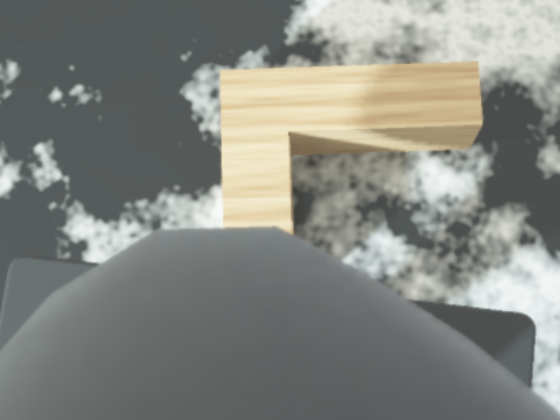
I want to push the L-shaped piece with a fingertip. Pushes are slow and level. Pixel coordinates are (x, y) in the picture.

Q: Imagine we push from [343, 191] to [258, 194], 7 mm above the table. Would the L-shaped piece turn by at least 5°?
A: Yes.
